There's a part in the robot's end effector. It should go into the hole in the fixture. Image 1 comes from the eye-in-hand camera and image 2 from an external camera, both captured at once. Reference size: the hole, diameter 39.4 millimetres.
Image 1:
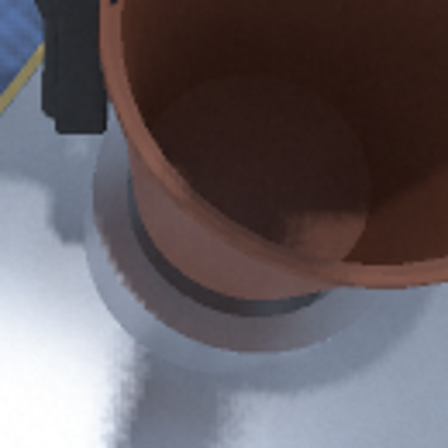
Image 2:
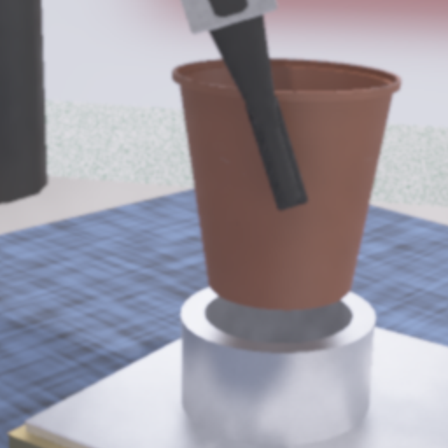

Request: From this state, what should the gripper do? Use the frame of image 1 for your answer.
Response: Move the part 1 mm right. Then slide it straight in.
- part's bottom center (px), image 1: x=254, y=181
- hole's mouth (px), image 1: x=248, y=197
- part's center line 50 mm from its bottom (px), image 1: x=348, y=46
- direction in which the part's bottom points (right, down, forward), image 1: [0.01, 0.31, 0.95]
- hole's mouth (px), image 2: x=278, y=312
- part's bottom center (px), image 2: x=280, y=283
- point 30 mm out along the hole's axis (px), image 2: x=282, y=202
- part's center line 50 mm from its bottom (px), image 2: x=286, y=93
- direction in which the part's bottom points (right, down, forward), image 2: [-0.04, 0.97, 0.25]
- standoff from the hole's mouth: 9 mm
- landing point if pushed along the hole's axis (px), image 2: x=279, y=313
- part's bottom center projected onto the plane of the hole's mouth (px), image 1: x=243, y=197
